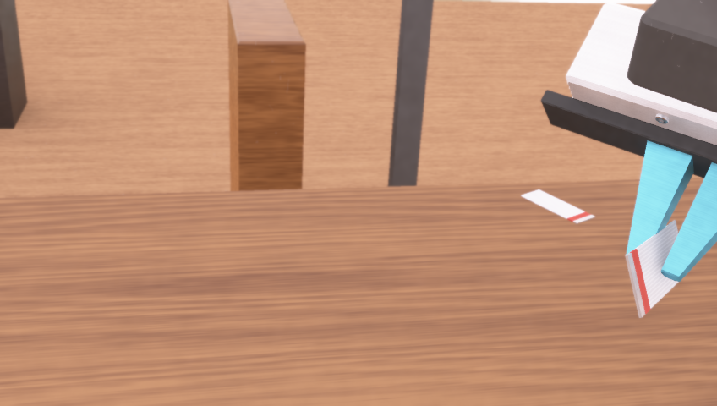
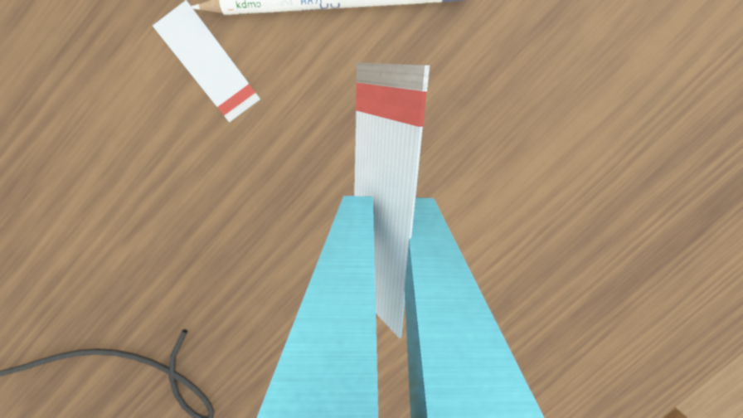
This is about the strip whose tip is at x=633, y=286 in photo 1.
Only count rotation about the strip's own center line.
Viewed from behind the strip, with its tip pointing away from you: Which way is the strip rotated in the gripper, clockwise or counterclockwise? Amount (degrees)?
31 degrees clockwise

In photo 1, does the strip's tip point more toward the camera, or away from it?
Toward
